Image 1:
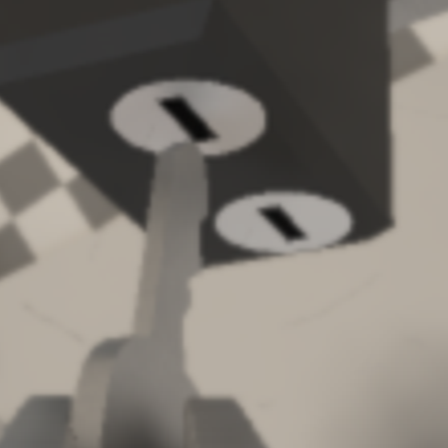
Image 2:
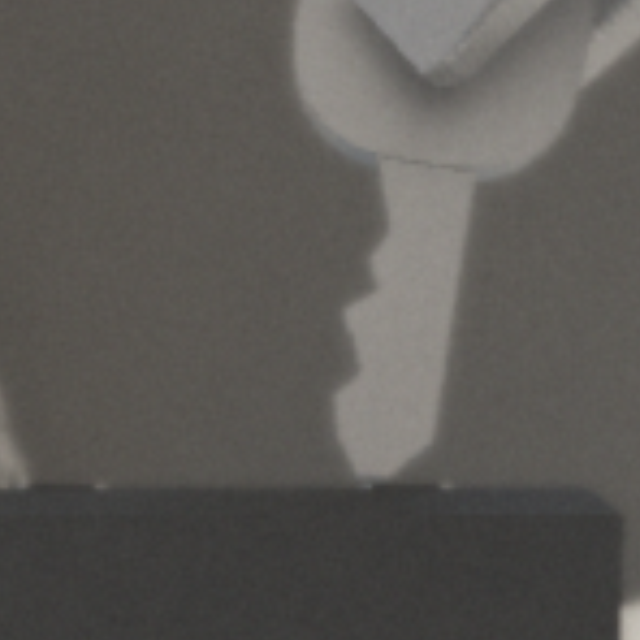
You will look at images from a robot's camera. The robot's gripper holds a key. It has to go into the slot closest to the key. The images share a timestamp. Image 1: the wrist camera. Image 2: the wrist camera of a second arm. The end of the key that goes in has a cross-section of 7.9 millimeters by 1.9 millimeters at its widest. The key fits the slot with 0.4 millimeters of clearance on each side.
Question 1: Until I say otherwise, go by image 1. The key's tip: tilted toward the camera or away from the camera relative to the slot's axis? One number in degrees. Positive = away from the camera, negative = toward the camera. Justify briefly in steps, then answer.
If it were straight, the key would be seen about 62° from end-on
It's seen about 54° from end-on
Its rear end leans 62 - 54 = 8° toward the camera, so its tip points away from the camera
Answer: 8
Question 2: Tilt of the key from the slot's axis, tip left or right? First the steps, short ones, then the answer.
Tip at (189, 148)
20 mm back along its center line: (163, 339)
If it were straight, that would be at (183, 353)
The difference has a component of 20.2 px left
At about 11.59 px/mm, that's 20.2 / 11.59 = 1.7 mm
Its rear end leans asin(1.7 / 20) = 5° that way, so its tip points right
Answer: Right
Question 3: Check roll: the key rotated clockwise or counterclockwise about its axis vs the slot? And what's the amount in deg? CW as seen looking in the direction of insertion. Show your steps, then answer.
Across its tip, its midline runs from (179, 150) to (198, 147)
Matched to the slot, that would run from (179, 150) to (198, 147)
So it's rolled about 0°
Answer: 0°
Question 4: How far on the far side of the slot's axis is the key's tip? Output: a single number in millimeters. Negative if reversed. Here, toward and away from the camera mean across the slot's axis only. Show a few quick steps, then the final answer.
Image 1: tip at (189, 148), slot at (188, 119)
Image 2: tip at (371, 476), slot at (399, 499)
Let g be the gap along the axis, d the offset away from image 1's camera, and s the offset to the right in image 1
s ≈ 0.1 mm
In image 1 it looks 2.7 mm out along the axis: 0.87 g + 0.49 d = 2.7
In image 2 it looks -2.1 mm across the axis (right is positive): -0.93 d - 0.36 s = -2.1
Solving: g = 1.9 mm, d = 2.2 mm
Answer: 2.2
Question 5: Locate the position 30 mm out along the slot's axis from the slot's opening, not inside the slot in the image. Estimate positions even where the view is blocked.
(180, 434)
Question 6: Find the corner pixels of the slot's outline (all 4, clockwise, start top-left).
(155, 100), (181, 94), (220, 138), (195, 143)
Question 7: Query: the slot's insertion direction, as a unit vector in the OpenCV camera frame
[0.03, -0.93, 0.35]
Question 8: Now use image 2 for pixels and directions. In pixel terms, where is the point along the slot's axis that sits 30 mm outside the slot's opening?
(400, 74)
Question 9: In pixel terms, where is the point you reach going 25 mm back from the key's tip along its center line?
(425, 131)
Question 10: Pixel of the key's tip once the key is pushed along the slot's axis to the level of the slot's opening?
(371, 501)
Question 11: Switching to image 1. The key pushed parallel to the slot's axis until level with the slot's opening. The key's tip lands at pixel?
(189, 131)
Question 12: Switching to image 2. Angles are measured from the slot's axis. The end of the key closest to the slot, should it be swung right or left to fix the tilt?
It should be swung right.
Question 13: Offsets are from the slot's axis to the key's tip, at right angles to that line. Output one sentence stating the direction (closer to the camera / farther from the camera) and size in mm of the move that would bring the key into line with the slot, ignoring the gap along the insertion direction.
Move it 0.7 mm closer to the camera.
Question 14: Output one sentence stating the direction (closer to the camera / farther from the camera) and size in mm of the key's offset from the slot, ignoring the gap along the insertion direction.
The key is 0.7 mm farther from the camera.
